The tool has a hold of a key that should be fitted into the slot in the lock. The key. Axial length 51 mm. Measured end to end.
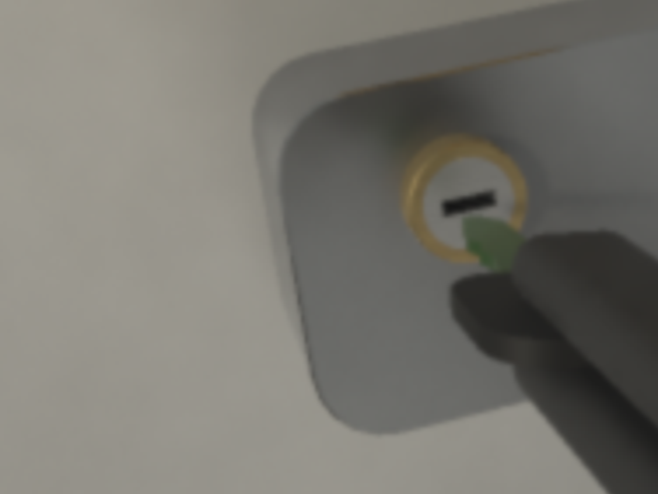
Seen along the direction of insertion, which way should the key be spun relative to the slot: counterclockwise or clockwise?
It should be spun counterclockwise.
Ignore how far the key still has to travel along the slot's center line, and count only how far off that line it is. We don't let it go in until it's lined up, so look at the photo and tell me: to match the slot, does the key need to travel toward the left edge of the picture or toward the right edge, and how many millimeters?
Toward the right edge, 2.0 mm
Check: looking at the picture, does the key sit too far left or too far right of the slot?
Too far left
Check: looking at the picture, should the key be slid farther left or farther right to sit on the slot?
Farther right
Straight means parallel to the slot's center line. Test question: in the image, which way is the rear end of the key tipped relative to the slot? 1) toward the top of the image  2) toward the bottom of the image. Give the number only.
1
